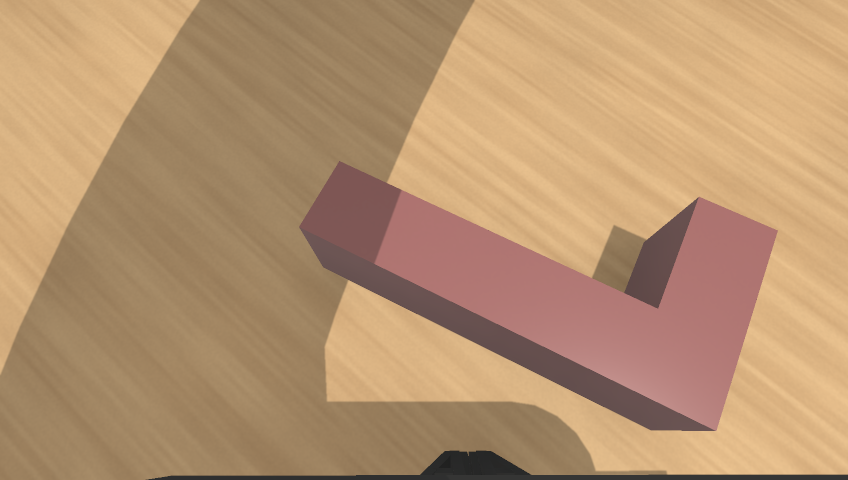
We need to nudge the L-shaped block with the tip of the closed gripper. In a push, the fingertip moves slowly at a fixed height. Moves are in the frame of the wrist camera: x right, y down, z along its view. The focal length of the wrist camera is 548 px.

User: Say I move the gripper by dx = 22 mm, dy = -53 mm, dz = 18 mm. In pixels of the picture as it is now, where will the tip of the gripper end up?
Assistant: (553, 217)

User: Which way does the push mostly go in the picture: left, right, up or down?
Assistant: up

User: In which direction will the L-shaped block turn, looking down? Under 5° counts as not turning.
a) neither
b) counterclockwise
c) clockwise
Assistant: c

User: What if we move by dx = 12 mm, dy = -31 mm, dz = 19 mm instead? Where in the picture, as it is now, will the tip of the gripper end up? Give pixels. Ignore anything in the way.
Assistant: (510, 307)

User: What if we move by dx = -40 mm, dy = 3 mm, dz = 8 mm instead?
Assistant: (285, 467)
